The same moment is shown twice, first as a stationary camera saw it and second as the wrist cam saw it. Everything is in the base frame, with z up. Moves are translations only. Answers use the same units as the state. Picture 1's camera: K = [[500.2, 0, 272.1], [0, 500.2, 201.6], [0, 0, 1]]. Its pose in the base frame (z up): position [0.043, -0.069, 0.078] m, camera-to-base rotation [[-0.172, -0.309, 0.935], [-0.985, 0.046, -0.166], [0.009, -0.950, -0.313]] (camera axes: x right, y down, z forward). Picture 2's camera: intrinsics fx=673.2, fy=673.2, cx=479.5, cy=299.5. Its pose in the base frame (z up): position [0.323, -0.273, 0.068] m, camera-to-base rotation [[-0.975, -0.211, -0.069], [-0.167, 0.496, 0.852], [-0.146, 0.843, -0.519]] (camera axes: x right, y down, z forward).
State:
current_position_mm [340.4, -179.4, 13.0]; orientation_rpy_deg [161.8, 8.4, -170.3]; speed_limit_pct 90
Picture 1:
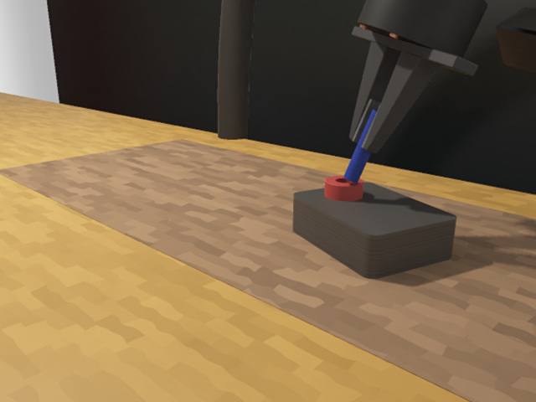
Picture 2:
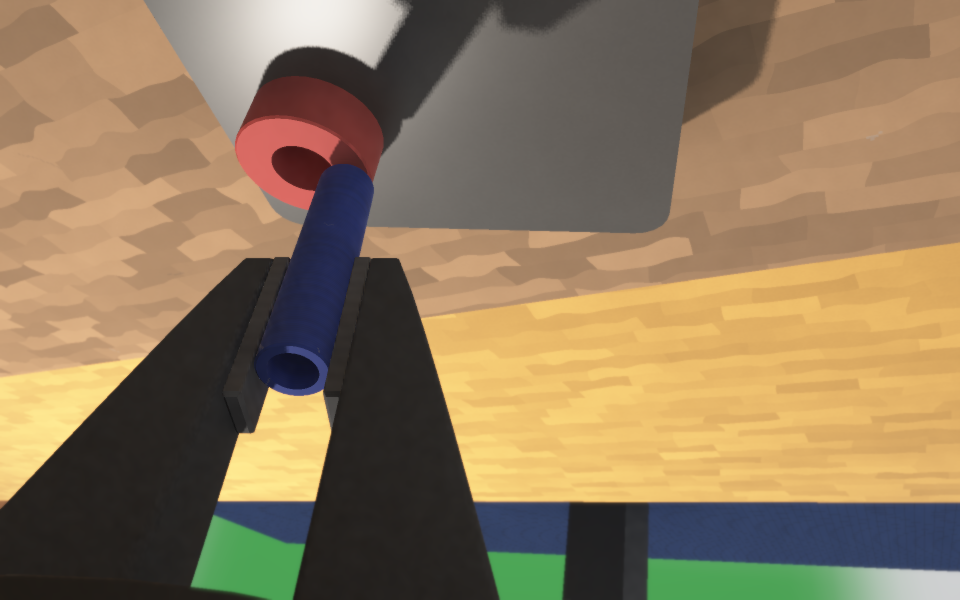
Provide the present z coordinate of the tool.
13.0

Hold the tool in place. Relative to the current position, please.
[0.0, 0.0, 0.0]
